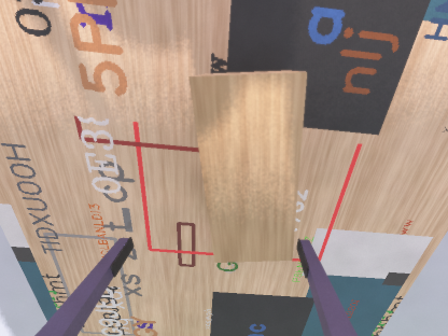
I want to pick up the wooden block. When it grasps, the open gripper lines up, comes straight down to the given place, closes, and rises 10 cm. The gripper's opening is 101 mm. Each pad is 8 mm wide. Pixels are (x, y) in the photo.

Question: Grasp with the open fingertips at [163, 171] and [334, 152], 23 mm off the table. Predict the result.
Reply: It's held firmly, and lifts cleanly.
